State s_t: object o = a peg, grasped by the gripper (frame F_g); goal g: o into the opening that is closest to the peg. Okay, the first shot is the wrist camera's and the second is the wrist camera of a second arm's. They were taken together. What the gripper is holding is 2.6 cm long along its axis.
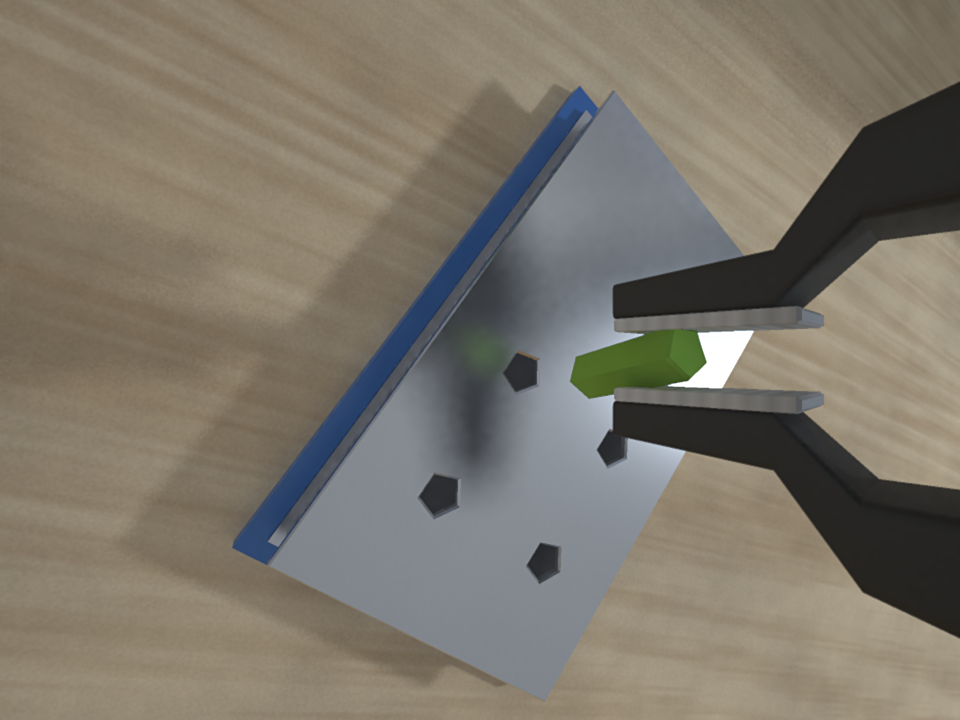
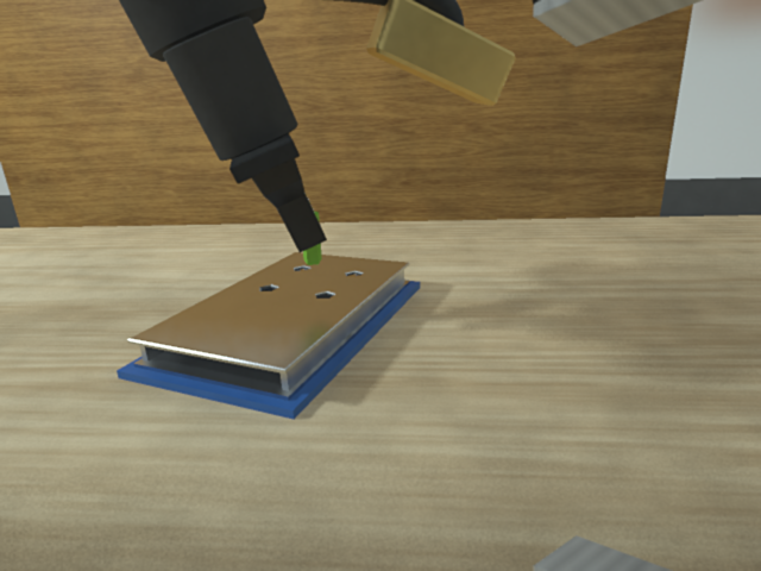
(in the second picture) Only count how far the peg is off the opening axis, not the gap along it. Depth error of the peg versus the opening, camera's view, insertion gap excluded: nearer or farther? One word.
nearer
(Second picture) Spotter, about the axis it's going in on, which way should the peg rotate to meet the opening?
Clockwise
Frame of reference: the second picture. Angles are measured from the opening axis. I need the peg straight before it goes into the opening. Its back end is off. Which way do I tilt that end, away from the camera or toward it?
Away from the camera.
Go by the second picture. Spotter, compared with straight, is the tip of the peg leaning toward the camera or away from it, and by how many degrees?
Away from the camera, 13.6°
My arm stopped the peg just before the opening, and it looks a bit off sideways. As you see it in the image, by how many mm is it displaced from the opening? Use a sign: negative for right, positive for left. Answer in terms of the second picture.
+4.3 mm
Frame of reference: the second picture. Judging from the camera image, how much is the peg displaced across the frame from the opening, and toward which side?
4.3 mm toward the left
